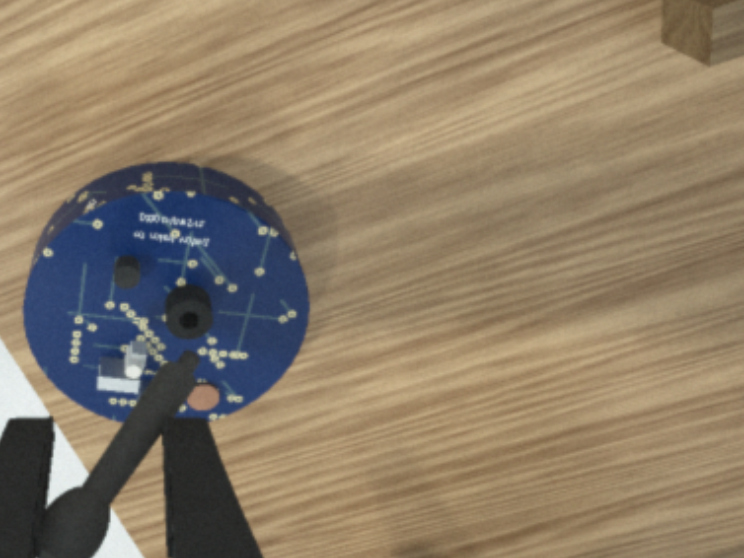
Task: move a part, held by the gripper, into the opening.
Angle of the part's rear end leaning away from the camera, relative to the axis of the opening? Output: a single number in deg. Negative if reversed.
11

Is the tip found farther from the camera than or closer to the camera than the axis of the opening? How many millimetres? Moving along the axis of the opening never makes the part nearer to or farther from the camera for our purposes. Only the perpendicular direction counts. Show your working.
Tip at (191, 357), opening at (189, 320)
Gap along the axis ≈ 10.4 mm
Pushed straight in, it lands at (188, 325)
Its miss has a component of 4.7 px farther from the camera
Scale that way ≈ 4.15 px/mm
Offset = 4.7 / 4.15 = 1.1 mm
Answer: 1.1 mm farther

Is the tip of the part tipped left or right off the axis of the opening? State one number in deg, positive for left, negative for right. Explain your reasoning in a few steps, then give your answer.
Tip at (191, 357)
30 mm back along its center line: (106, 479)
If it were straight, that would be at (203, 473)
The difference has a component of 99.4 px left
At about 6.2 px/mm, that's 99.4 / 6.2 = 16.0 mm
Its rear end leans asin(16.0 / 30) = 32° that way, so its tip points right
Answer: -32
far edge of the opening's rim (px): (190, 328)
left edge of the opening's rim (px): (179, 321)
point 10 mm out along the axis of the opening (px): (192, 350)
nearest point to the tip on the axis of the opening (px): (192, 352)
